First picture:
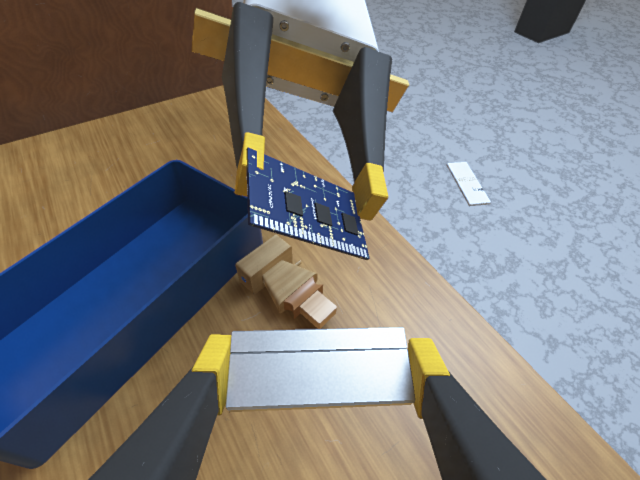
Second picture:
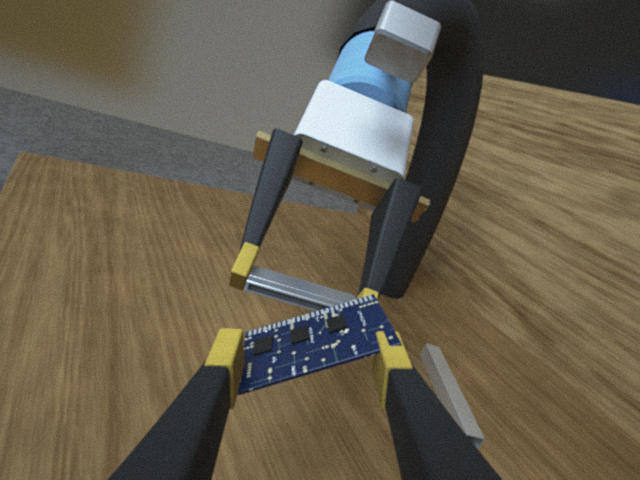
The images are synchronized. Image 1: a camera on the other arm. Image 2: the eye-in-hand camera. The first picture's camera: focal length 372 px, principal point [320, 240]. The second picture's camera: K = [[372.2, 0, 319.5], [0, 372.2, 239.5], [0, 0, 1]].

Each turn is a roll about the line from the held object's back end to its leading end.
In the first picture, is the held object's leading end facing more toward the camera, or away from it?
Toward
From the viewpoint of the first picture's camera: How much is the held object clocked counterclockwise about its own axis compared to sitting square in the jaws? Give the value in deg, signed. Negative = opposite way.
-17
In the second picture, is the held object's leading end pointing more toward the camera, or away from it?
Away
